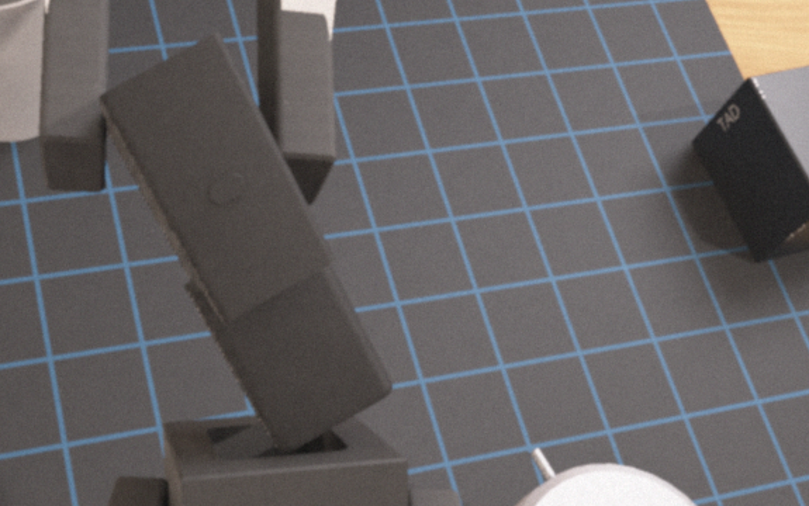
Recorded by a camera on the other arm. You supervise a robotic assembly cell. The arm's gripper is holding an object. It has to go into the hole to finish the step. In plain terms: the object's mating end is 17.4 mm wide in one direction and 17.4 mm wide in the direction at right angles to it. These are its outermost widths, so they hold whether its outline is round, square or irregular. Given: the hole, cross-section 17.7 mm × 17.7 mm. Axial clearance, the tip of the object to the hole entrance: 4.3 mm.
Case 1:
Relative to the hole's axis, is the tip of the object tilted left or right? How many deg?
right, 26°
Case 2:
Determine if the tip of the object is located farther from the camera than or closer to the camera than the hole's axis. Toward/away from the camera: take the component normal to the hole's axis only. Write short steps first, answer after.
Tip at (326, 410), hole at (274, 438)
Gap along the axis ≈ 4.3 mm
Pushed straight in, it lands at (327, 440)
Its miss has a component of 3.4 px closer to the camera
Scale that way ≈ 1.91 px/mm
Offset = 3.4 / 1.91 = 1.8 mm
=> closer
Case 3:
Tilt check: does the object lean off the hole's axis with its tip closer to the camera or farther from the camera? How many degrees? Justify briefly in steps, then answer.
If it were straight, the object would be seen about 76° from end-on
It's seen about 73° from end-on
Its tail end leans 76 - 73 = 3° closer to the camera, so its tip points farther from the camera
=> farther, 3°
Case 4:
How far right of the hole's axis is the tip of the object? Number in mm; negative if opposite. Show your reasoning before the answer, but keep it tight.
Tip at (326, 410), hole at (274, 438)
Gap along the axis ≈ 4.3 mm
Pushed straight in, it lands at (327, 440)
Its miss has a component of 52.9 px right
Scale that way ≈ 7.16 px/mm
Offset = 52.9 / 7.16 = 7.4 mm
=> +7.4
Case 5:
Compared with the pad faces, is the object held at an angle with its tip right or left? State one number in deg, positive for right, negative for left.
+32
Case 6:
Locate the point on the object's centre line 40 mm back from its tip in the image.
(183, 143)
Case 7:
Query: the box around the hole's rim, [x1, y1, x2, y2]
[204, 418, 352, 461]
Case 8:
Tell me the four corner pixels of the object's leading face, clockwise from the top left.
(265, 426), (363, 370), (395, 392), (284, 455)
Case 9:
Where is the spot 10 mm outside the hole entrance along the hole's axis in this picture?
(272, 368)
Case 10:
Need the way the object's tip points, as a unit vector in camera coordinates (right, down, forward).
[0.47, 0.85, 0.26]
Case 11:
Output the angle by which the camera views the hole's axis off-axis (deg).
75°
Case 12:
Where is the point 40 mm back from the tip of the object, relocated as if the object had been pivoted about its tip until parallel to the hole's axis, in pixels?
(320, 107)
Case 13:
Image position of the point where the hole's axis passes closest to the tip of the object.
(273, 408)
